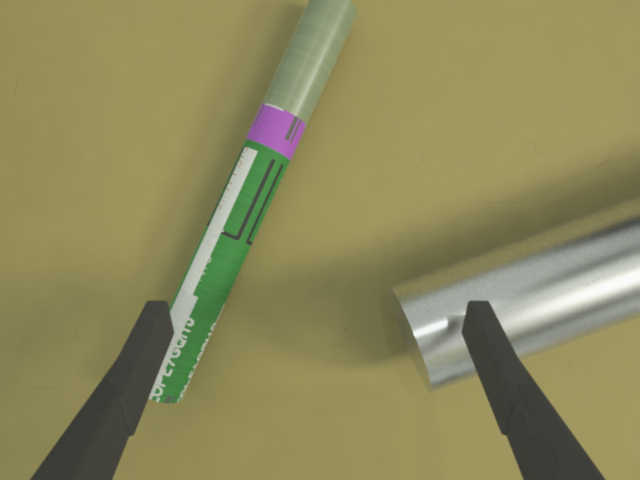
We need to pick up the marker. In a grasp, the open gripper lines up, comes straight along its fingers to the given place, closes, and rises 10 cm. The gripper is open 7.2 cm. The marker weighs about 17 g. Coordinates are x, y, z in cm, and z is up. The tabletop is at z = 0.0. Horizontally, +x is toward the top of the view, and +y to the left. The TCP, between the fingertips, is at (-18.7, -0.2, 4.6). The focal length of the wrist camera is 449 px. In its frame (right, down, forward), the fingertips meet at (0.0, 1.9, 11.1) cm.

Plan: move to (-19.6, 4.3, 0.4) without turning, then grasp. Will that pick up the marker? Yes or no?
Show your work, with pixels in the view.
Open fingertips: (80, 319) and (291, 319)
Their height above the table: 0.4 cm
Way in: clear.
The fingers overlap it by 1.6 cm from their tips.
Width at the pads: 2.2 cm
Once gripped, the pads press on it head-on.
Weight: about 17 g
Center of mass: (246, 197)
The pads can hold that.
Answer: Yes

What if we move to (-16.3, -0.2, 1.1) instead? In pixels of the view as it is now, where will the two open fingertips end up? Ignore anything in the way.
(206, 222) and (429, 222)

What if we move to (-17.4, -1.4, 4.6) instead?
(219, 263) and (511, 263)
